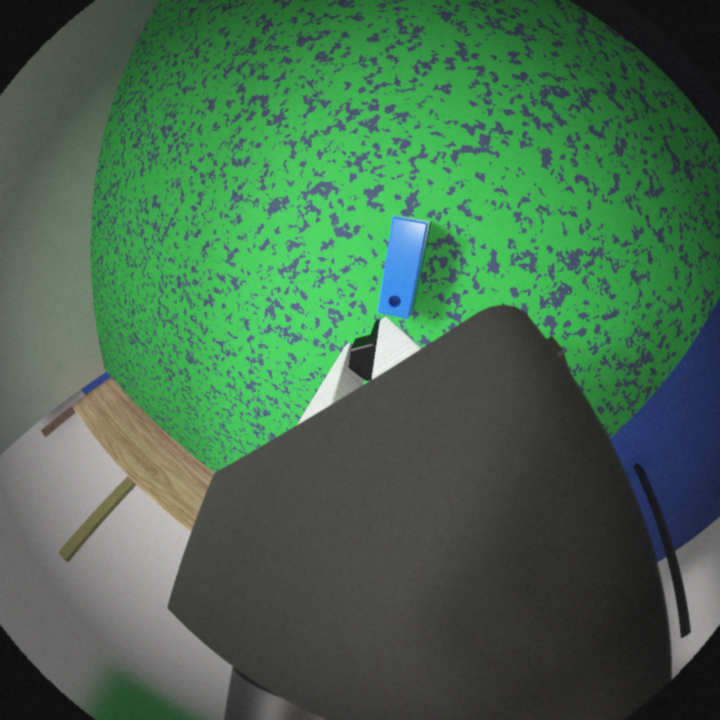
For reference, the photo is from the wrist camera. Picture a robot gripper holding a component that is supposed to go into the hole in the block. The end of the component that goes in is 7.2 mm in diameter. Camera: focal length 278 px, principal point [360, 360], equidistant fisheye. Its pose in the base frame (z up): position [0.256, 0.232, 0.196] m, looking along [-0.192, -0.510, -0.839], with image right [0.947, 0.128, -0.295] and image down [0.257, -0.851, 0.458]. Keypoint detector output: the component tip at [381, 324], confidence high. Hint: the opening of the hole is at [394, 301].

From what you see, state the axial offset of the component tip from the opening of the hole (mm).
36.6 mm
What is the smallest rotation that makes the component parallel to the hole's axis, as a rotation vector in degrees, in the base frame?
[-6, -1, 1]
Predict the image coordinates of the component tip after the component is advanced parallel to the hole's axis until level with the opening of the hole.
[389, 303]
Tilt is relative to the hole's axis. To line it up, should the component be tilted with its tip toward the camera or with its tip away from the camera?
Tilt it 6° with its tip away from the camera.
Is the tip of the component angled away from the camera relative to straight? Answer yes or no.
no
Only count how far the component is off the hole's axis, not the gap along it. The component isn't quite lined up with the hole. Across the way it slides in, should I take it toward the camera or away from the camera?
toward
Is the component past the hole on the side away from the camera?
Yes
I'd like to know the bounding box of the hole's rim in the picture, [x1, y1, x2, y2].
[388, 296, 400, 307]
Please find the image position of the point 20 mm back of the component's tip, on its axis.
[374, 346]
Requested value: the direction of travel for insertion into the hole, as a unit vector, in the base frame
[-0.08, 0.00, -1.00]
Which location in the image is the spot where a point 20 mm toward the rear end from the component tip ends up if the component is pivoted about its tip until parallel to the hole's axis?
[374, 341]
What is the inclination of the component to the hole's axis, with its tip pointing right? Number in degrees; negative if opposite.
-3
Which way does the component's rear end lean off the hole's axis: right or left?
right
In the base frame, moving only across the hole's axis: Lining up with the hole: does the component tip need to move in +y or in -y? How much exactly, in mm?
+y, 1.6 mm
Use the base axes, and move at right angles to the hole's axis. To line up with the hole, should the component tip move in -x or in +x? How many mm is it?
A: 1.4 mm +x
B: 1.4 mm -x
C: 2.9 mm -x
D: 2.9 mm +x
D
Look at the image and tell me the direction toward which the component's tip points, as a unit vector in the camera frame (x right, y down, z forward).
[0.21, -0.57, 0.79]
